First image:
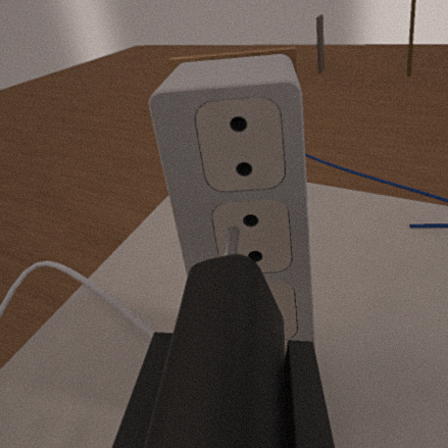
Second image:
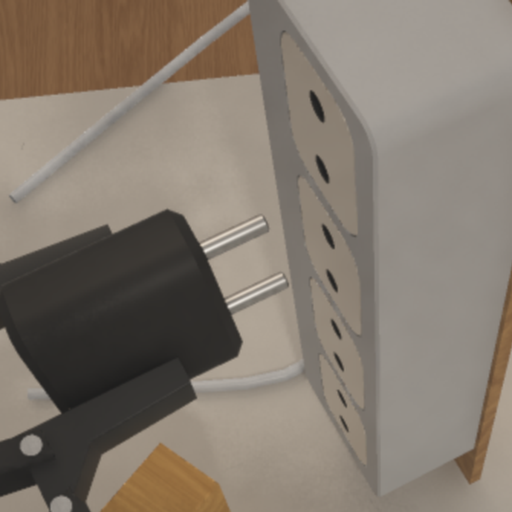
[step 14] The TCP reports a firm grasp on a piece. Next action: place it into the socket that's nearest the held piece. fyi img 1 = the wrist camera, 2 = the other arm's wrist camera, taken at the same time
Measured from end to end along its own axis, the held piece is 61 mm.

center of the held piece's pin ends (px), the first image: [242, 247]
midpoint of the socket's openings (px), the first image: [253, 238]
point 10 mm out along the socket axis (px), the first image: [252, 259]
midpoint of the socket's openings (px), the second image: [330, 259]
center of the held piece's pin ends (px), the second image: [276, 251]
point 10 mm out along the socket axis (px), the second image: [293, 276]
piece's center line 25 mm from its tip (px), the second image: [178, 297]
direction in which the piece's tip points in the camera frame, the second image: [0.89, -0.45, 0.11]
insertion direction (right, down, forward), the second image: [0.88, -0.45, 0.18]
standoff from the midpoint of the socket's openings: 1.2 cm
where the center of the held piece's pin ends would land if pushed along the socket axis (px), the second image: [323, 230]
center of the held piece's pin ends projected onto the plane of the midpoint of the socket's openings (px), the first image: [244, 222]
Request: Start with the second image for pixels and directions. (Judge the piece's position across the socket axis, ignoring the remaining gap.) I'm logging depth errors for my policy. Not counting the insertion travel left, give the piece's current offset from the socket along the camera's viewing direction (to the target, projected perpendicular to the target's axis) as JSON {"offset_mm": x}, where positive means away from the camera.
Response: {"offset_mm": -6}
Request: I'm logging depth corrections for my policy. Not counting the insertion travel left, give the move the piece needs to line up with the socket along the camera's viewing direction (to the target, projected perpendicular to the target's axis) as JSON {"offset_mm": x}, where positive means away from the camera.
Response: {"offset_mm": 6}
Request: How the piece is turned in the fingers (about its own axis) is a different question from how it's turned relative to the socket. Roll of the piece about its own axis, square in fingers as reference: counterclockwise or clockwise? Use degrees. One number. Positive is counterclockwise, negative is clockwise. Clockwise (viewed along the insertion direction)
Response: +23
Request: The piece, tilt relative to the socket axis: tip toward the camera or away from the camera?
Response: toward
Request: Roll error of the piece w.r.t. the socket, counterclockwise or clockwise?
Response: counterclockwise
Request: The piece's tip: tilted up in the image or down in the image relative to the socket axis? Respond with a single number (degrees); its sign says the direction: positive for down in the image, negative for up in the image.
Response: -1
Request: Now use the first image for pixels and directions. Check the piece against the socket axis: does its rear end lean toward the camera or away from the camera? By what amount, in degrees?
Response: 4 degrees away
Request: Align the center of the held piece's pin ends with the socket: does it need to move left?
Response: no
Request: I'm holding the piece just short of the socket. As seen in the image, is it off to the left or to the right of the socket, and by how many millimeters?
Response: To the left, 4 mm
